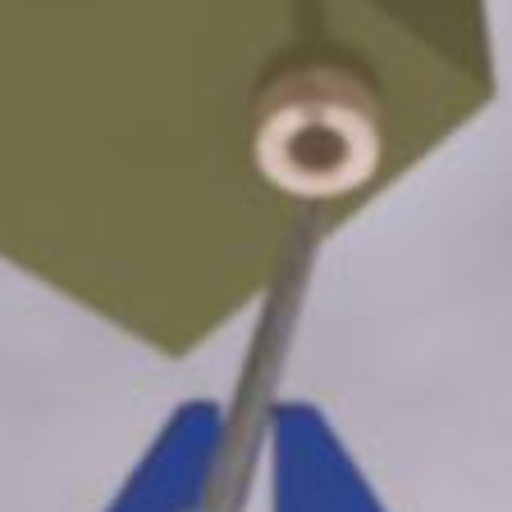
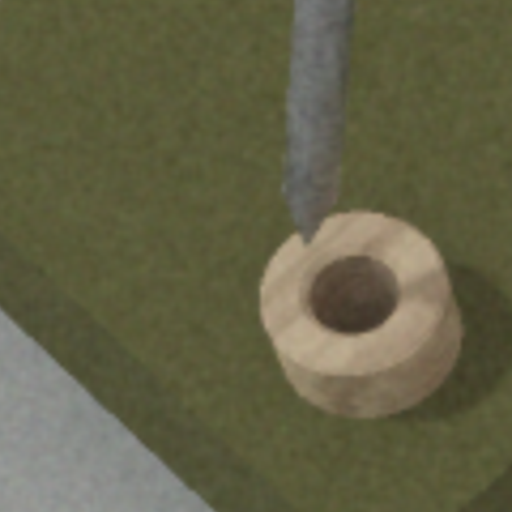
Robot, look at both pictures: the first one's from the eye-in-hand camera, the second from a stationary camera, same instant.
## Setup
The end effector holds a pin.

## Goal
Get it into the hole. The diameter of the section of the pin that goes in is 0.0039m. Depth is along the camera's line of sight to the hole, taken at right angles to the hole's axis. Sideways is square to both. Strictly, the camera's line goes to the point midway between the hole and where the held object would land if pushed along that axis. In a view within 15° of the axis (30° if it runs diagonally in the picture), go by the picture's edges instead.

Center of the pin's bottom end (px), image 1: (315, 200)
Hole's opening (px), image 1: (317, 151)
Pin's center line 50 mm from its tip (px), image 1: (233, 462)
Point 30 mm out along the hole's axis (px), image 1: (313, 337)
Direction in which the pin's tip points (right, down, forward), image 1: [0.17, -0.43, 0.89]
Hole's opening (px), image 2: (353, 290)
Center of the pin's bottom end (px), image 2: (306, 242)
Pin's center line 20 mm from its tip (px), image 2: (321, 55)
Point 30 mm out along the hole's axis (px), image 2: (263, 46)
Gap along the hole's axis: 6.2 mm
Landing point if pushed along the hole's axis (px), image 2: (324, 287)
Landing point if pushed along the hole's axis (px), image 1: (316, 165)

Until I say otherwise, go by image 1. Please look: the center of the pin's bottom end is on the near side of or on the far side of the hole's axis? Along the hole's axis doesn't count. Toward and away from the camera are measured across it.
Far side

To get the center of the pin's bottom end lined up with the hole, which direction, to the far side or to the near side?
Near side

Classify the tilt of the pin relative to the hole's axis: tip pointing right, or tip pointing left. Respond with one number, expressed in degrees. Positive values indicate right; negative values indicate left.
7

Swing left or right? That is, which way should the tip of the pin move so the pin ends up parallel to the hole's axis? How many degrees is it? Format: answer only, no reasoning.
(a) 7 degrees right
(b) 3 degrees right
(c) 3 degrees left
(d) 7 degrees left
d

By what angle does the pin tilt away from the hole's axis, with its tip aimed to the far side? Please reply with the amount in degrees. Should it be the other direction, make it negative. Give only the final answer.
14

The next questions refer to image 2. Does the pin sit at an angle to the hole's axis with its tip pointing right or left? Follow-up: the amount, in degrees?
Left, 16 degrees

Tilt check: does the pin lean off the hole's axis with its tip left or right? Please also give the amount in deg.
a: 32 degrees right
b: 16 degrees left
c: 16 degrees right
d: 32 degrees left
b

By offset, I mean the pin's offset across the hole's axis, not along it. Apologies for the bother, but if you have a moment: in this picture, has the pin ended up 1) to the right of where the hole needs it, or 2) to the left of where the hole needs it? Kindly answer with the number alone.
2

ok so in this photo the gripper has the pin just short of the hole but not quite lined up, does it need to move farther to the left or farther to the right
farther to the right
